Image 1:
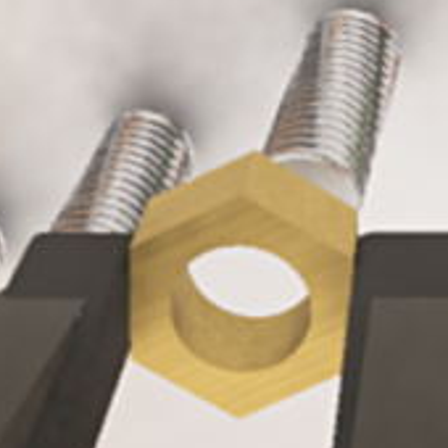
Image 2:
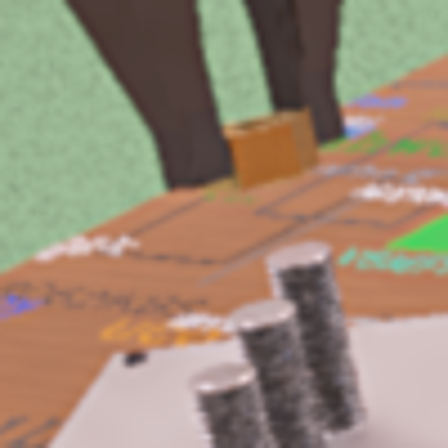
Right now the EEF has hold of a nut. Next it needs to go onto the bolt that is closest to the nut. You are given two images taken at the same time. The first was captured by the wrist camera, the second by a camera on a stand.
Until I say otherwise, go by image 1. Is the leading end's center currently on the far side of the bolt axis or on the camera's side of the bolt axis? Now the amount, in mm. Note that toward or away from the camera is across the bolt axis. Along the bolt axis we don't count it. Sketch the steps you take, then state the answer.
Image 1: leading end at (253, 257), bolt at (302, 204)
Image 2: leading end at (261, 180), bolt at (297, 253)
Let g be the gap along the axis, d the offset away from image 1's camera, and s the offset to the right in image 1
s ≈ -2.3 mm
In image 1 it looks 5.1 mm out along the axis: 0.56 g + 0.83 d + 0.01 s = 5.1
In image 2 it looks 11.7 mm out along the axis: 0.96 g - 0.27 d + 0.12 s = 11.7
Solving: g = 11.9 mm, d = -1.9 mm
Final answer: camera's side, 1.9 mm

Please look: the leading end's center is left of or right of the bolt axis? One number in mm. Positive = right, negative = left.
-2.3

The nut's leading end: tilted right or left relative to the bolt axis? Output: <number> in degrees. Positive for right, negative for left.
-3

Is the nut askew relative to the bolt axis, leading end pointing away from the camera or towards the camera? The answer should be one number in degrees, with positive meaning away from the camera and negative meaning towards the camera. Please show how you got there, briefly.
Leading end at (253, 257)
10 mm back along its center line: (238, 320)
If it were straight, that would be at (225, 334)
The difference has a component of 16.3 px towards the camera
At about 11.04 px/mm, that's 16.3 / 11.04 = 1.5 mm
Its tail end leans asin(1.5 / 10) = 9° that way, so its leading end points away from the camera
Final answer: +9
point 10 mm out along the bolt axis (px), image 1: (279, 271)
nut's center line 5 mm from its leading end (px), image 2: (253, 147)
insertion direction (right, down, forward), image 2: [0.15, 0.91, 0.38]
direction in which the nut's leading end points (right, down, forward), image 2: [0.19, 0.95, 0.24]
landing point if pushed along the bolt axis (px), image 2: (278, 255)
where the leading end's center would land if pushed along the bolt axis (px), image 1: (283, 177)
